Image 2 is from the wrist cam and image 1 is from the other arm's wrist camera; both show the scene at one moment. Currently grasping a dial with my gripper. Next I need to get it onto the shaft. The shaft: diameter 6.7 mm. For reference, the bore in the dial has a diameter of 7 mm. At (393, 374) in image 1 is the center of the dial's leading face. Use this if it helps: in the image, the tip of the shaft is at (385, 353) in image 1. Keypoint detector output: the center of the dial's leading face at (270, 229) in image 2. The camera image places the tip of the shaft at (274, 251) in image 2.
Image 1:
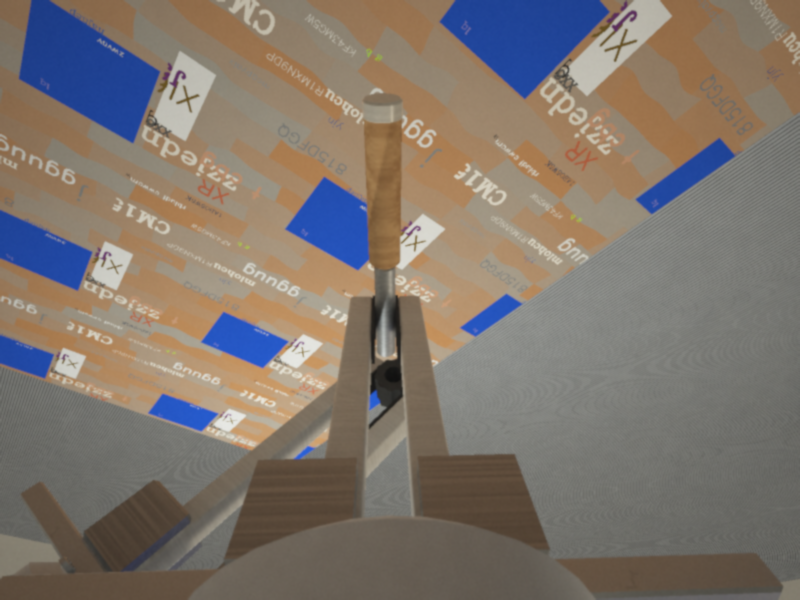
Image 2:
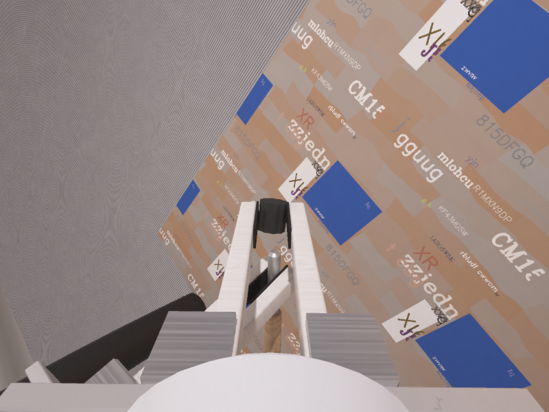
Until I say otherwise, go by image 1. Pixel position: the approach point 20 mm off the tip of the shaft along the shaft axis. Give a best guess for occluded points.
(386, 390)
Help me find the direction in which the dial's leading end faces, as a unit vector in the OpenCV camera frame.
[-0.02, -0.65, -0.76]
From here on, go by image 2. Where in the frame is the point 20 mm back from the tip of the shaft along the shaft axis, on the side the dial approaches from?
(274, 216)
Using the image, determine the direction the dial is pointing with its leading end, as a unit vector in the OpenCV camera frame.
[-0.12, 0.97, 0.21]
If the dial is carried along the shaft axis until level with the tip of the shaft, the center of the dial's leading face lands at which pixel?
(270, 249)
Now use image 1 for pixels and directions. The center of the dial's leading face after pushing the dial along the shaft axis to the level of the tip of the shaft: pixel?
(393, 352)
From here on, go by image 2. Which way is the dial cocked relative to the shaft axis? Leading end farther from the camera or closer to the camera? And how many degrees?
Closer, 10°
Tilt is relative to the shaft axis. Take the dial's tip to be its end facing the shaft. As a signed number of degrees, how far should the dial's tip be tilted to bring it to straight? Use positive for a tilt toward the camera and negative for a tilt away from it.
-10°
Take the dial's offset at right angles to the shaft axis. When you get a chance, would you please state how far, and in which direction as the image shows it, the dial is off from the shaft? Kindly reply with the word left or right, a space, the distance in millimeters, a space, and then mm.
left 1.9 mm
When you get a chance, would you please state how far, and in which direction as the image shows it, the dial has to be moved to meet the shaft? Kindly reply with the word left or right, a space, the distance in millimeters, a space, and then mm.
right 1.9 mm
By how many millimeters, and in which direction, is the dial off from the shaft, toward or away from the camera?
2.1 mm away from the camera
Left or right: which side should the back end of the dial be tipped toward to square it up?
Left
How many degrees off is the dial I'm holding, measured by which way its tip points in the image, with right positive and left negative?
-6°
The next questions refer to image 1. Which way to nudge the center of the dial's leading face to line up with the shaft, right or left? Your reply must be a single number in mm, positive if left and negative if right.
2.8
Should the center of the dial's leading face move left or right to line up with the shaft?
Left
